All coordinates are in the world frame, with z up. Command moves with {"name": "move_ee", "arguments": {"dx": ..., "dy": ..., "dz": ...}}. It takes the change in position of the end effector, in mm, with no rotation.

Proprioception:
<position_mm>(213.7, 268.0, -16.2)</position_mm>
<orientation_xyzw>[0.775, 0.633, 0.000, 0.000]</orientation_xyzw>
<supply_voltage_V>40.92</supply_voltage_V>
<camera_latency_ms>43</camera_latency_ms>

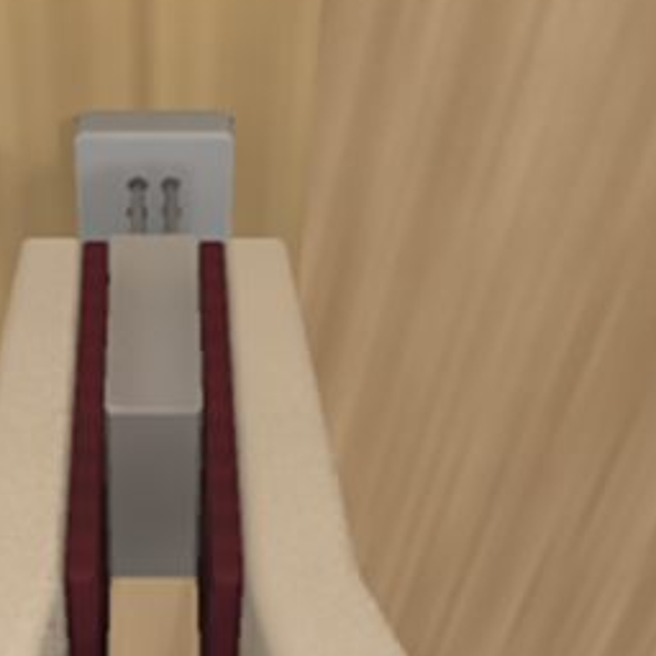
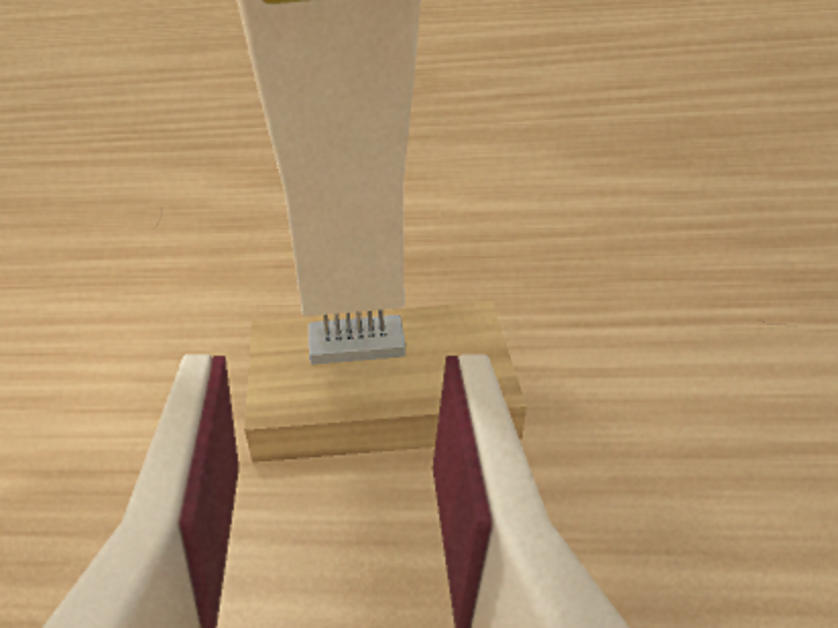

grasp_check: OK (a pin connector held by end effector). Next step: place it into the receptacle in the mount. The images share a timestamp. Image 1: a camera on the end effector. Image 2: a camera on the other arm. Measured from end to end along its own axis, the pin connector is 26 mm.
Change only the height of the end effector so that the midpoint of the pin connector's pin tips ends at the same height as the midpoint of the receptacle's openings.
{"name": "move_ee", "arguments": {"dx": 0.0, "dy": 0.0, "dz": -1.2}}
